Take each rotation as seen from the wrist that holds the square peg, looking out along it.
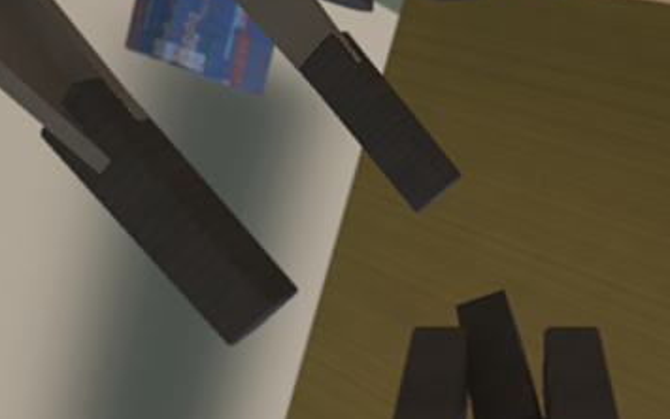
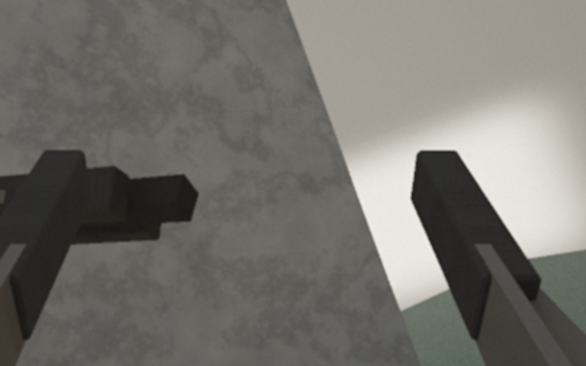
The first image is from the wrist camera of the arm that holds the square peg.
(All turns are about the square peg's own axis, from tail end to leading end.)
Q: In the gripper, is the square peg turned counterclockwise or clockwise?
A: counterclockwise
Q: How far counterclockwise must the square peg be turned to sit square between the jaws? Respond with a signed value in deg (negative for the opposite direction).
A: -17
